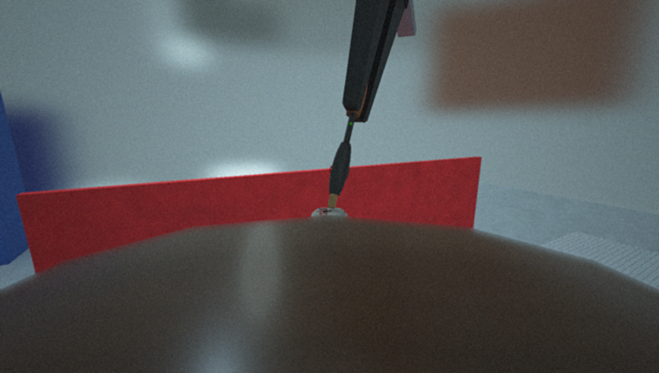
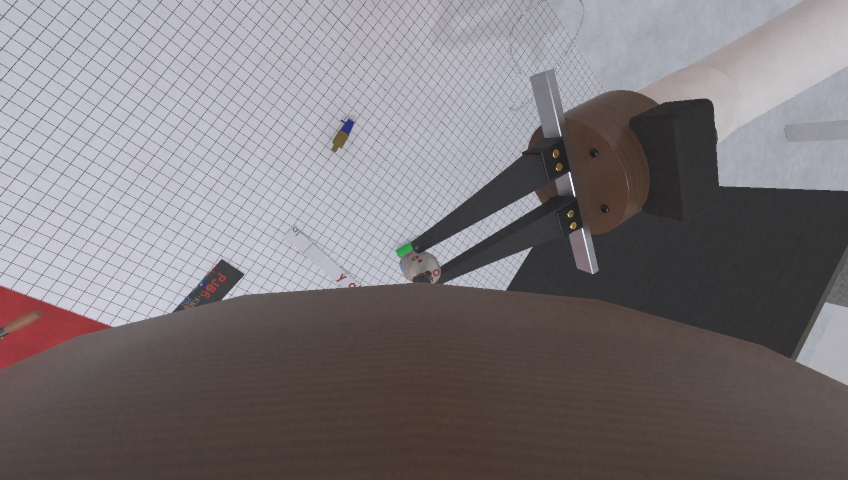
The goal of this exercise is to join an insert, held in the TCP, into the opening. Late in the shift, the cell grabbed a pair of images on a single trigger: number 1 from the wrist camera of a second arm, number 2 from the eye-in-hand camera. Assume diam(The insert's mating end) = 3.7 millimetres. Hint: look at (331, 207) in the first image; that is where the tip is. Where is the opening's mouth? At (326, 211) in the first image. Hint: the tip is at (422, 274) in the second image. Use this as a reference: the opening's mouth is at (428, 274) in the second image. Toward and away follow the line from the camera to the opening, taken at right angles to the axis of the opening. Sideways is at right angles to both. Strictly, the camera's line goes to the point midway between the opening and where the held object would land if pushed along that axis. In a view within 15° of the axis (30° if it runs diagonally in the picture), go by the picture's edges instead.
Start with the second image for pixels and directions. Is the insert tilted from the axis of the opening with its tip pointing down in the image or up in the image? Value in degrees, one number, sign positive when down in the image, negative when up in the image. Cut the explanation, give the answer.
-12
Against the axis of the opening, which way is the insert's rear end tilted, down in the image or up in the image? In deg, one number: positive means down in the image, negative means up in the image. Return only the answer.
12
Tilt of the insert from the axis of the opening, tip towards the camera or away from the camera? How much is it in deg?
Away, 23°
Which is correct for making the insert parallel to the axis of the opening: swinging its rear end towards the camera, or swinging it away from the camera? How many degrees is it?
Away, 23°
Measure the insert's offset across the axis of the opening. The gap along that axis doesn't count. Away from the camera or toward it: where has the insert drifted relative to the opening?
Toward it
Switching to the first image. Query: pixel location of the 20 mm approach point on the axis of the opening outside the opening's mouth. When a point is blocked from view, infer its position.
(326, 168)
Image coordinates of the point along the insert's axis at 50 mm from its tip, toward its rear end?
(353, 112)
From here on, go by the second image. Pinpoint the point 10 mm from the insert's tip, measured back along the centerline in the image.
(422, 280)
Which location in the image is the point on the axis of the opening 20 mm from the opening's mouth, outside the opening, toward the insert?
(447, 286)
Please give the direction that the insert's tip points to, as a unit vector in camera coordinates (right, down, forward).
[0.00, -0.15, 0.99]
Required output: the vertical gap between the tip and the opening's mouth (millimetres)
0.9 mm
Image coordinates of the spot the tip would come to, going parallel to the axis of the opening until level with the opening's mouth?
(421, 274)
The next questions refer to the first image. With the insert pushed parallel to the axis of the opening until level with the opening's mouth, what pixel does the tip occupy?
(331, 209)
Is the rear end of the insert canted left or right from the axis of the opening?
Right
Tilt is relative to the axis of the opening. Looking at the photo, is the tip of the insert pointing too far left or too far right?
It's pointing too far left.
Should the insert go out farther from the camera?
No
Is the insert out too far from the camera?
Yes
